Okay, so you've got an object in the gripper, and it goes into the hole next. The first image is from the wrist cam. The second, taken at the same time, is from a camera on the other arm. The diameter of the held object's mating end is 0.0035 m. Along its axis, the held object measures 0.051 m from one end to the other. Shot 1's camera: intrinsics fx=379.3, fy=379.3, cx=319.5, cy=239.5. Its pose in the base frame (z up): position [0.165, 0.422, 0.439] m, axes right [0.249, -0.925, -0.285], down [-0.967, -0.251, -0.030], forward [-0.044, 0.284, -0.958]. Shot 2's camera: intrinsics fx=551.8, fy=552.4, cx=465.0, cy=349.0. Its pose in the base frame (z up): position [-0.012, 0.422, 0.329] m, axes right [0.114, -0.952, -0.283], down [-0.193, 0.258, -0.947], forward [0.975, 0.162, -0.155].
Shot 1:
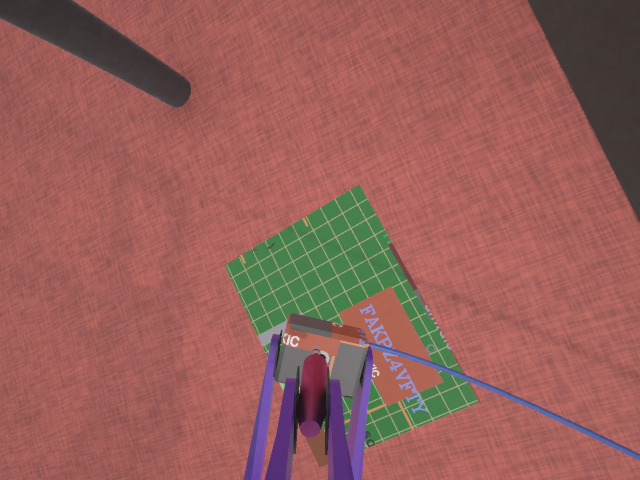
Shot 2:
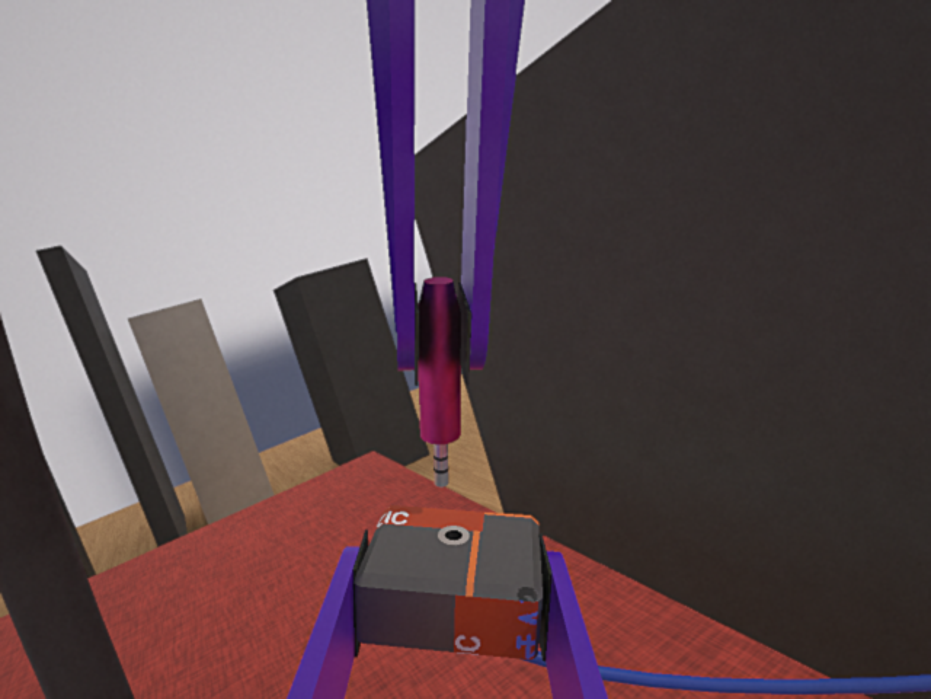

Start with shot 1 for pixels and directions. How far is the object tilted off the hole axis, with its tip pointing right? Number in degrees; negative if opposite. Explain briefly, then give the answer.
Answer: Tip at (316, 347)
50 mm back along its center line: (310, 426)
If it were straight, that would be at (315, 415)
The difference has a component of 5.4 px left
At about 3.24 px/mm, that's 5.4 / 3.24 = 1.7 mm
Its rear end leans asin(1.7 / 50) = 2° that way, so its tip points right
=> +2

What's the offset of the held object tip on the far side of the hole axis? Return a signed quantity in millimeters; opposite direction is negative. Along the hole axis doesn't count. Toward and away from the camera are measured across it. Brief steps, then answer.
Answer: Shot 1: tip at (316, 347), hole at (321, 358)
Shot 2: tip at (441, 484), hole at (453, 535)
Let g be the gap along the axis, d the offset away from shot 1's camera, and s the offset to the right in shot 1
s ≈ -2.2 mm
In shot 1 it looks -4.4 mm out along the axis: 0.42 g + 0.91 d + 0.01 s = -4.4
In shot 2 it looks 11.7 mm out along the axis: 0.82 g - 0.57 d + 0.07 s = 11.7
Solving: g = 8.4 mm, d = -8.7 mm
=> -8.7

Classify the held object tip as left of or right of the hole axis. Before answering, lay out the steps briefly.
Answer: Tip at (316, 347), hole at (321, 358)
Gap along the axis ≈ 8.4 mm
Pushed straight in, it lands at (316, 340)
Its miss has a component of 4.7 px left
Scale that way ≈ 2.16 px/mm
Offset = 4.7 / 2.16 = 2.2 mm
=> left

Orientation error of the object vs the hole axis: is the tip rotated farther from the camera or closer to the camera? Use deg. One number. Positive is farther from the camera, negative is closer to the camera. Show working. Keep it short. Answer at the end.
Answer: Tip at (316, 347)
50 mm back along its center line: (310, 426)
If it were straight, that would be at (315, 415)
The difference has a component of 11.8 px farther from the camera
At about 3.0 px/mm, that's 11.8 / 3.0 = 3.9 mm
Its rear end leans asin(3.9 / 50) = 4° that way, so its tip points closer to the camera
=> -4

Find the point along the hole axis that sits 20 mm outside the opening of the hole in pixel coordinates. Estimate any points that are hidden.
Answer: (321, 379)

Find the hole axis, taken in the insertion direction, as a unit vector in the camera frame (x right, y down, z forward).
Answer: [0.00, -0.13, 0.99]

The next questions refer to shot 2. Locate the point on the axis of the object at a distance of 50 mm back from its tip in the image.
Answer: (438, 284)

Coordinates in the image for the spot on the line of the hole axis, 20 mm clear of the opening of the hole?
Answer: (455, 458)

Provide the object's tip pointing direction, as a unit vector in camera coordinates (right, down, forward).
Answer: [0.00, 0.93, 0.36]

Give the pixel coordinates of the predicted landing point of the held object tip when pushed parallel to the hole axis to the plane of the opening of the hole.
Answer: (440, 514)

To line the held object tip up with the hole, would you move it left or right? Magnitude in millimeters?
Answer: right, 3.2 mm
